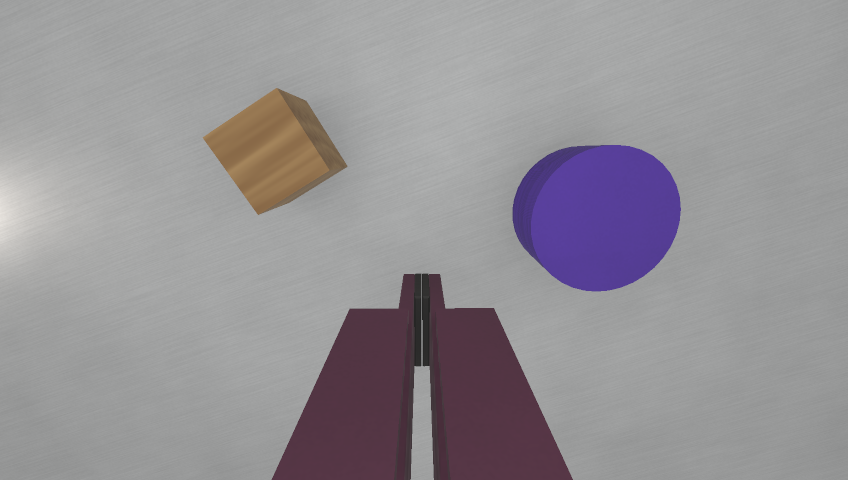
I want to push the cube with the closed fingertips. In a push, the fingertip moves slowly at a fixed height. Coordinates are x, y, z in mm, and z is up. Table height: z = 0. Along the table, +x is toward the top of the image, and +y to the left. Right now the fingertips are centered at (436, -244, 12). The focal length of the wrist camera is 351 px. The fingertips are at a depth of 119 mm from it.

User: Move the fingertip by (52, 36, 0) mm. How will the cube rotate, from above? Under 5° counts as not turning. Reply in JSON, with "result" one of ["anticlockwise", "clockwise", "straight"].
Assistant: {"result": "anticlockwise"}

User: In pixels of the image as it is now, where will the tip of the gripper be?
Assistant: (301, 145)

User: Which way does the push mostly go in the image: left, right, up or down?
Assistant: up

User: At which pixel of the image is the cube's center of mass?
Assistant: (284, 153)

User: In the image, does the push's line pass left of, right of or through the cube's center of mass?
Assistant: Right of it

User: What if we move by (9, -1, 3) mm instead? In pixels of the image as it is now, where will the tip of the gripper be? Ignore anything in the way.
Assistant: (425, 282)

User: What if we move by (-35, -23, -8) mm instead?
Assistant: (482, 379)
